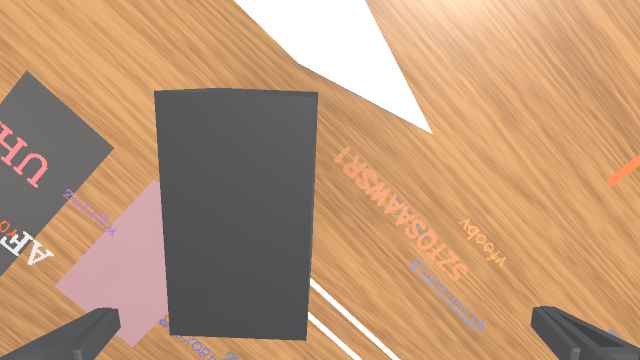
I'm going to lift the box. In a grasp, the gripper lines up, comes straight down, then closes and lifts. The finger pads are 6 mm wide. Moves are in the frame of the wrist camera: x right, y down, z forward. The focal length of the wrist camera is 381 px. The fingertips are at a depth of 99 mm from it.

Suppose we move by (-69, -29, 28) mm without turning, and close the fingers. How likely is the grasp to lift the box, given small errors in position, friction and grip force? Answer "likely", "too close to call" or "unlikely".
unlikely
